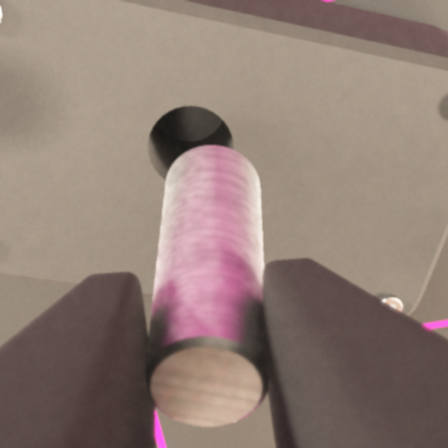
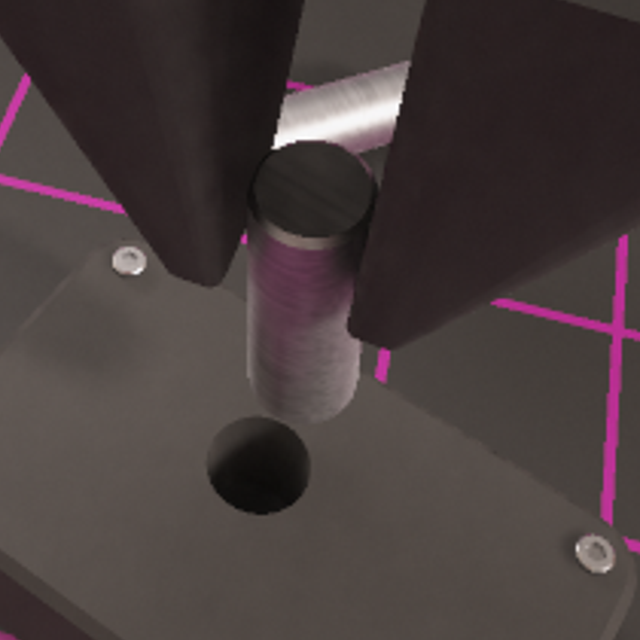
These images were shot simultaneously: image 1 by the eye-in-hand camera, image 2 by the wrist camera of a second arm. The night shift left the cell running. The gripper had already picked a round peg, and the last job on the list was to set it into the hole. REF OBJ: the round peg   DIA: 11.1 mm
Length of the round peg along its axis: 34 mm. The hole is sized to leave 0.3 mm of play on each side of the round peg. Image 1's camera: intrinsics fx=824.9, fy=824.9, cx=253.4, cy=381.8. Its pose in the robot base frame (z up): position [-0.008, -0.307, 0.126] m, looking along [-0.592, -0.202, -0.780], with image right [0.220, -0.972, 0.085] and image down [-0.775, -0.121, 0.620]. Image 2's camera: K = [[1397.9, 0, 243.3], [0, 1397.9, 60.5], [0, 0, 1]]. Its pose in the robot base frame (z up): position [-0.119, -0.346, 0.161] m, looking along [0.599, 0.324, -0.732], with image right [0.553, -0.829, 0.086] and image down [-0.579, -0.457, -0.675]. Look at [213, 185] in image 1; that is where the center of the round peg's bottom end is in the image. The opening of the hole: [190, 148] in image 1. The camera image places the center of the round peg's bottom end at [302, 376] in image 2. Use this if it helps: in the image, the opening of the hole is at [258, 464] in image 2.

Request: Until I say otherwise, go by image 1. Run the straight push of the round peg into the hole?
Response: No. Tilt the round peg's rear end 4° to the right and 5° nearer to the camera, pivoting on its tip. Shift the round peg 2.4 mm to the left and 2.2 mm further from the camera. Then slide it straight in.
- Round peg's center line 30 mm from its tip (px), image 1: [207, 355]
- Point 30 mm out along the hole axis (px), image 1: [198, 260]
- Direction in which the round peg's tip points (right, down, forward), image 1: [-0.02, -0.69, 0.72]
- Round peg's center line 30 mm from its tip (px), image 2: [311, 216]
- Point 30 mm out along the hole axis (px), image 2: [288, 317]
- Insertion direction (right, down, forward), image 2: [-0.09, 0.68, 0.73]
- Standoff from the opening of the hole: 16.9 mm
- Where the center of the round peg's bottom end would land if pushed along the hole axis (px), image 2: [285, 453]
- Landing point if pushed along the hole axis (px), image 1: [207, 131]
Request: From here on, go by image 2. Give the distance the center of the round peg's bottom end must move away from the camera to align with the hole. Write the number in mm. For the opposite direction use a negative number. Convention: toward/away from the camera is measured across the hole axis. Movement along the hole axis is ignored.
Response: -2.0
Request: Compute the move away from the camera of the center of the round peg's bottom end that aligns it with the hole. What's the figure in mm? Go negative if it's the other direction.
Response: -2.0
